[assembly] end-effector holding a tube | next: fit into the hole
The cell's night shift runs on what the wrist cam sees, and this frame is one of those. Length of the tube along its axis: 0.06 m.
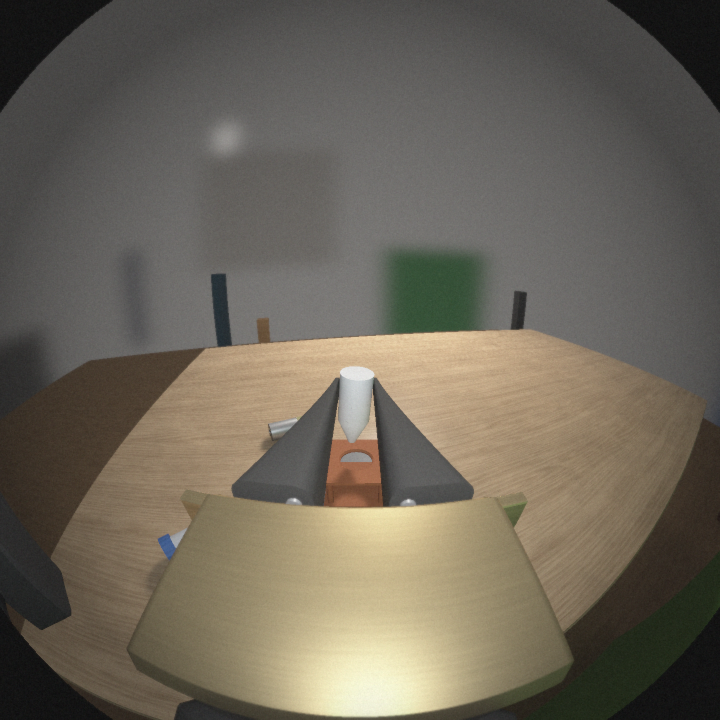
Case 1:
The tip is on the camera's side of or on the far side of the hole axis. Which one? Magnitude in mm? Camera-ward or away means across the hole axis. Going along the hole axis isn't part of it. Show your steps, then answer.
Tip at (351,440), hole at (356,459)
Gap along the axis ≈ 15.9 mm
Pushed straight in, it lands at (352,456)
Its miss has a component of 3.2 px away from the camera
Scale that way ≈ 0.75 px/mm
Offset = 3.2 / 0.75 = 4.3 mm
So: 4.3 mm to the far side
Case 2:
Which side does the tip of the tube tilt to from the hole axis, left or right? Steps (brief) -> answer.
Tip at (351,440)
50 mm back along its center line: (356,385)
If it were straight, that would be at (350,383)
The difference has a component of 5.3 px right
At about 1.4 px/mm, that's 5.3 / 1.4 = 3.8 mm
Its back end leans asin(3.8 / 50) = 4° that way, so its tip points left
So: Left
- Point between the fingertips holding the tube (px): (356,384)
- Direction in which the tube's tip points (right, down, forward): [-0.08, 0.93, 0.36]
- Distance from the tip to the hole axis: 5.5 mm
